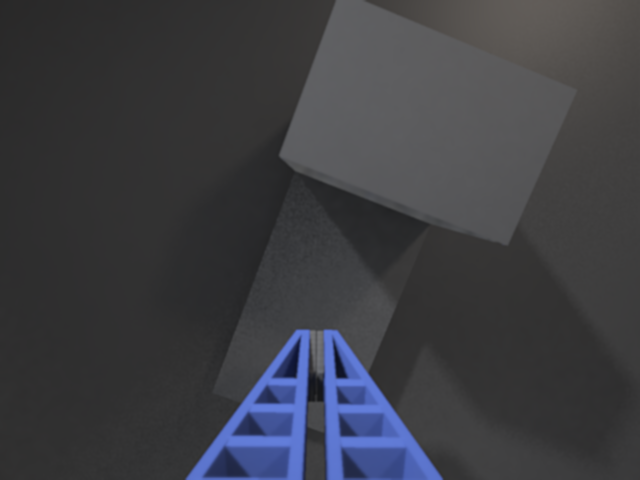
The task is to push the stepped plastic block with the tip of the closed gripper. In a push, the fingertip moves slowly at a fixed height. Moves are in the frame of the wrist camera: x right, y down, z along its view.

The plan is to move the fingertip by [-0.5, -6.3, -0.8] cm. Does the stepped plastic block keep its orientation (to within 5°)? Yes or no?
No

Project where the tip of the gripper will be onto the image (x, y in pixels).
[296, 105]

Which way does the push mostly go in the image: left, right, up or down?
up
